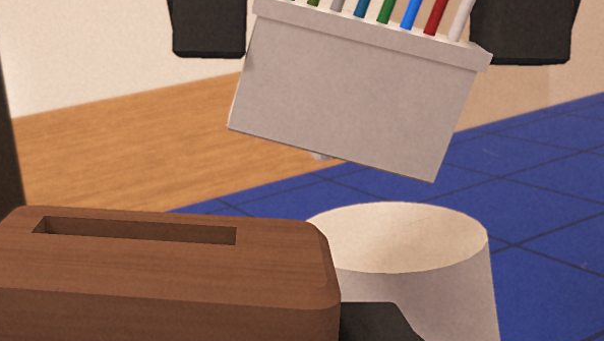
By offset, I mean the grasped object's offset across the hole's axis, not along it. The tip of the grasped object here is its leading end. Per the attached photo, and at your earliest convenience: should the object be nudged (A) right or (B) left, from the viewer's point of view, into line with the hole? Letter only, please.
B
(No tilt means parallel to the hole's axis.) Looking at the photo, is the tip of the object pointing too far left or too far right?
It's pointing too far left.
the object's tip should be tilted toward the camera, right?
yes
